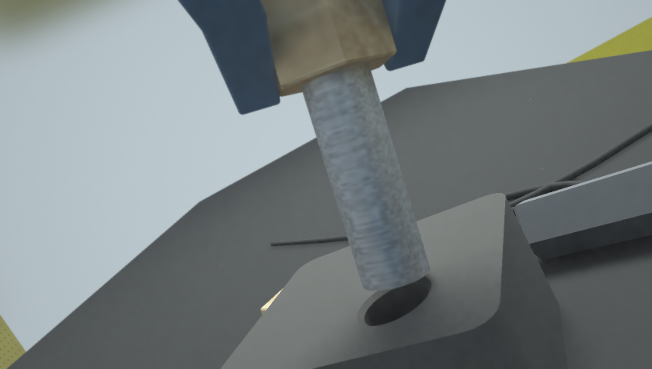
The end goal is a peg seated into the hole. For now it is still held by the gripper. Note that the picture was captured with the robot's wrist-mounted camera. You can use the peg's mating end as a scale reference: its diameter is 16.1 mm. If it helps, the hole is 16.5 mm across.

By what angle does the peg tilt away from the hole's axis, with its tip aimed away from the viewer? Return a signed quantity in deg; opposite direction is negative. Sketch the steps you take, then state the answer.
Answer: If it were straight, the peg would be seen about 68° from end-on
It's seen about 73° from end-on
Its tail end leans 73 - 68 = 5° away from the viewer, so its tip points toward the viewer
Final answer: -5

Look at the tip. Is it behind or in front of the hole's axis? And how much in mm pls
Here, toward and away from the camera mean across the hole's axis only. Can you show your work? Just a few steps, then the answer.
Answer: Tip at (396, 276), hole at (393, 299)
Gap along the axis ≈ 3.9 mm
Pushed straight in, it lands at (403, 290)
Its miss has a component of 3.4 px away from the viewer
Scale that way ≈ 1.83 px/mm
Offset = 3.4 / 1.83 = 1.9 mm
Final answer: behind, 1.9 mm

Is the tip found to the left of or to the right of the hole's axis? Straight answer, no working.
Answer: right
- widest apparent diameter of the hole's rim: 72 px
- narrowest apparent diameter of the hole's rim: 30 px
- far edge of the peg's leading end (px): (390, 268)
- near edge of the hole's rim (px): (401, 314)
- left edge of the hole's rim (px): (362, 316)
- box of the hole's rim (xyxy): [361, 278, 426, 322]
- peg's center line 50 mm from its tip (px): (332, 67)
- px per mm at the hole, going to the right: 4.4
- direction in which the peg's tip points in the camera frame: [0.30, 0.95, 0.06]
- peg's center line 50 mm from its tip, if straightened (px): (290, 83)
